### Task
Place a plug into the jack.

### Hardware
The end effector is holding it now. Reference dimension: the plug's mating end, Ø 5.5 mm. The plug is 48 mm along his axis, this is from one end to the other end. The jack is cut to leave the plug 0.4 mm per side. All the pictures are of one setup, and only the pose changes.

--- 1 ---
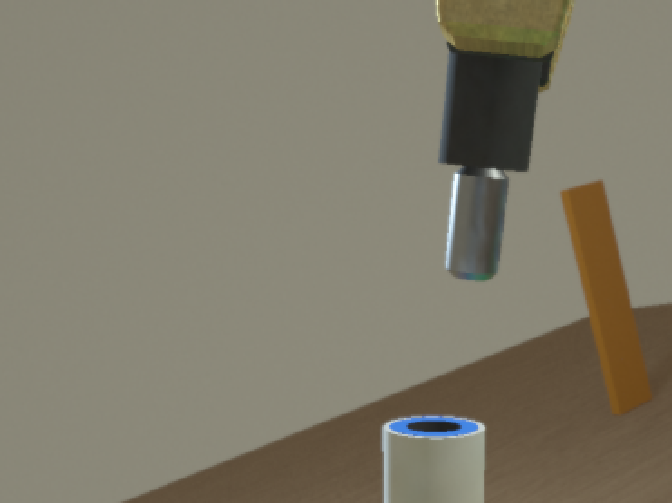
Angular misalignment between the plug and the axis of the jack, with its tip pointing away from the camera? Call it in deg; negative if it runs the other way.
+6
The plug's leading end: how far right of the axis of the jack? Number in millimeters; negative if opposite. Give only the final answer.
+3.7
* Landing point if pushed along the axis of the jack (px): (468, 430)

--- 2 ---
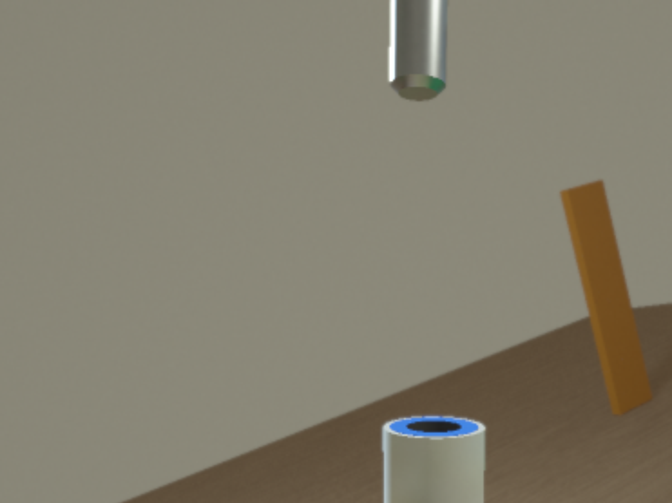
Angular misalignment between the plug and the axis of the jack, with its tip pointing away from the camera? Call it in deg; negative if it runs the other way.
-11
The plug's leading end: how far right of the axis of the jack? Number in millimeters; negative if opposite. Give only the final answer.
-1.9
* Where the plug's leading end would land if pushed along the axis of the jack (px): (416, 432)

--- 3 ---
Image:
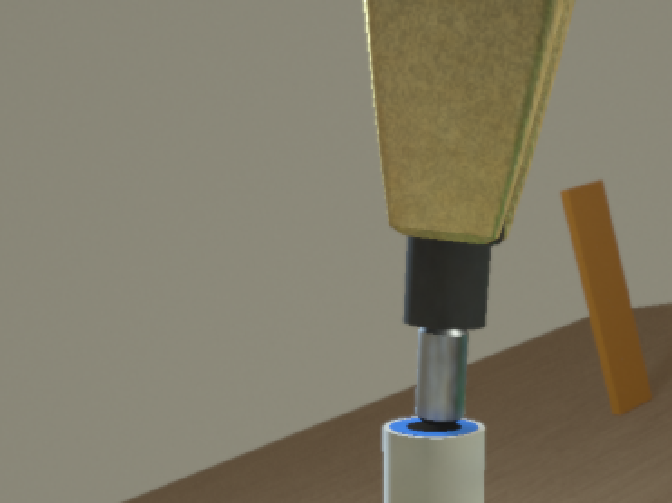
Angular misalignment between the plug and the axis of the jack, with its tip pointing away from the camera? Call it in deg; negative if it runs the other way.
+3
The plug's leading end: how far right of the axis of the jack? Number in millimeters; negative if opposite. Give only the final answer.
+0.5
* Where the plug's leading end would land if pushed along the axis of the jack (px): (439, 423)

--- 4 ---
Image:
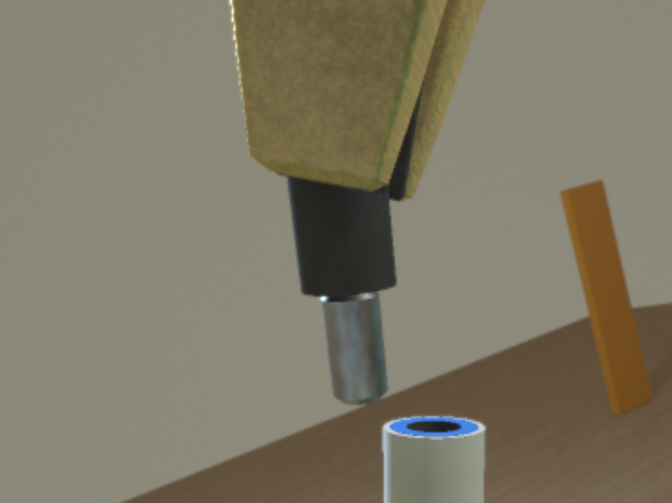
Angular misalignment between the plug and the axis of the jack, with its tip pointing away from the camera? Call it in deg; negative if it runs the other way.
+6
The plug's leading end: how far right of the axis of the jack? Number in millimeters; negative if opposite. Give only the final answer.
-7.6
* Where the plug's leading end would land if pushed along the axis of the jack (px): (361, 446)

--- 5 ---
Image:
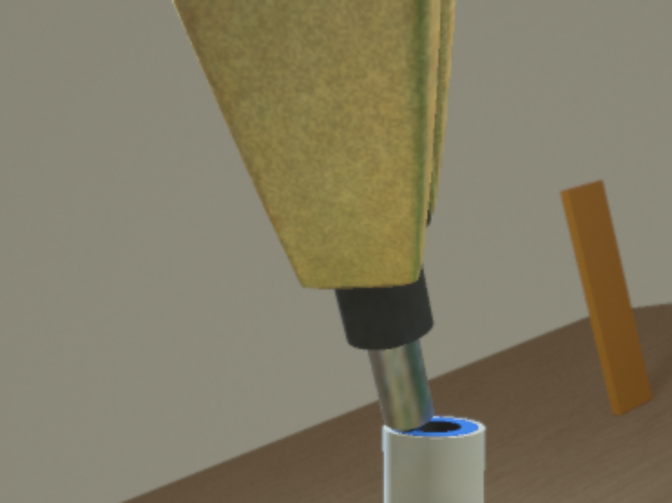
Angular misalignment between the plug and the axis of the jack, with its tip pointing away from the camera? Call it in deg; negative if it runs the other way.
+17
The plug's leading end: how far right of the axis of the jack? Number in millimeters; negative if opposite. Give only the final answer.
-2.6
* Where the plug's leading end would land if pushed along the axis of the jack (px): (410, 430)

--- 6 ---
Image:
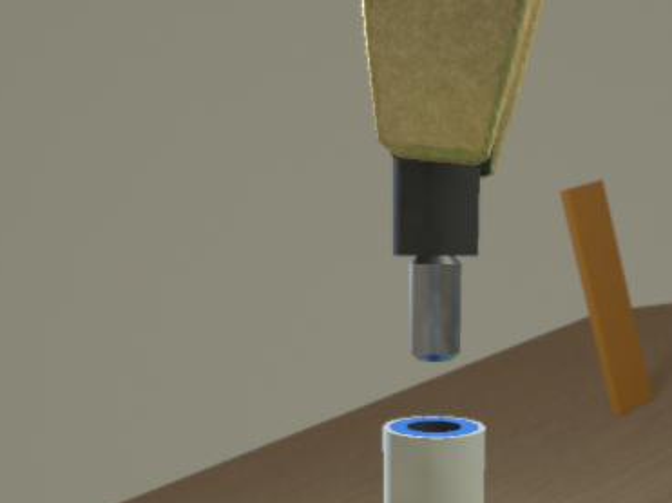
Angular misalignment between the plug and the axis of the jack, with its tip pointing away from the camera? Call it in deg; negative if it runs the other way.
0
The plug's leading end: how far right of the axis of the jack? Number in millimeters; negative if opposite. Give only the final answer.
0.0
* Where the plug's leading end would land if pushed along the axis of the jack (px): (434, 426)

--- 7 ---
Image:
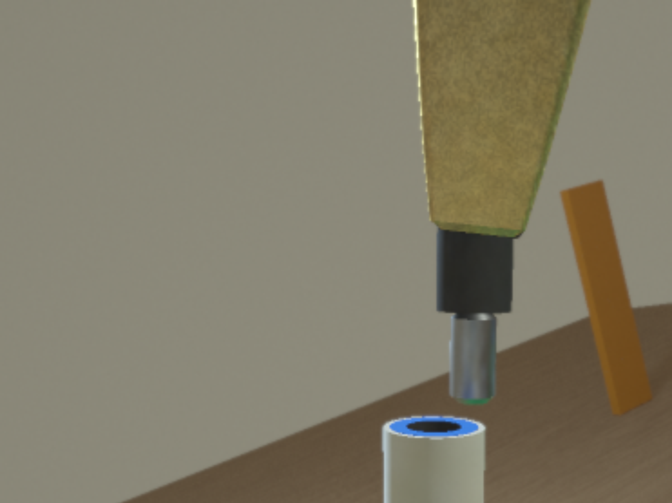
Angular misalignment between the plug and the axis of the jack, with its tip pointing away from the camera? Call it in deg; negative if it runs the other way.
0
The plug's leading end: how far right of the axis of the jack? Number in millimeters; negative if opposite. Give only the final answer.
+4.4
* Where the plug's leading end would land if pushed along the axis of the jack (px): (472, 409)

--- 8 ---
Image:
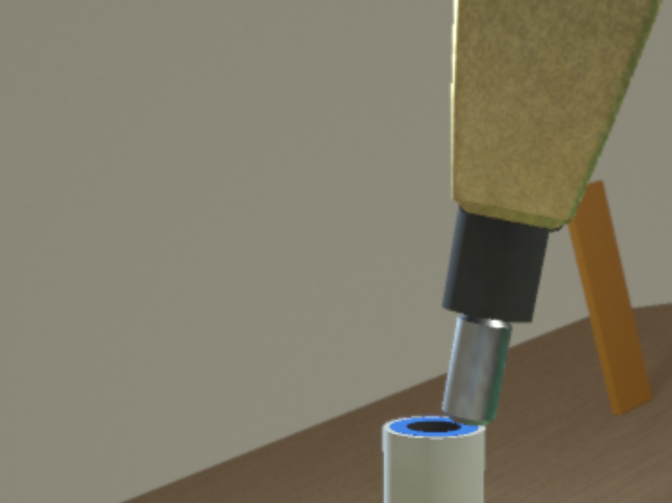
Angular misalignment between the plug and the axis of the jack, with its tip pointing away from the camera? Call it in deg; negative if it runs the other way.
+2
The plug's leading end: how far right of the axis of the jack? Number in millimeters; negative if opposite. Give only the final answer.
+3.5
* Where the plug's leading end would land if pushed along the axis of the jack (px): (467, 442)
